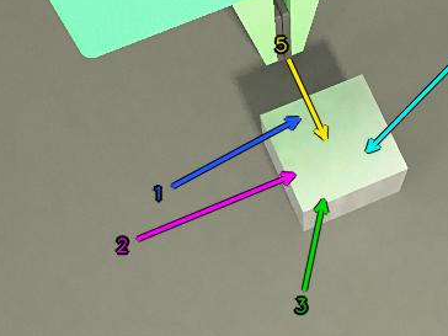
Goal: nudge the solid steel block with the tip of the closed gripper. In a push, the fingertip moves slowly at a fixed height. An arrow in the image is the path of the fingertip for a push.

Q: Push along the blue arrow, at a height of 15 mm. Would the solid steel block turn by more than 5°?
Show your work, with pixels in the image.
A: The push goes from (173, 185) to (297, 119).
In the image, it goes mostly right.
The center of mass is at (332, 154).
The push's line passes above the center of mass.
Pushing right, above the center of mass, turns it clockwise.
Answer: Yes
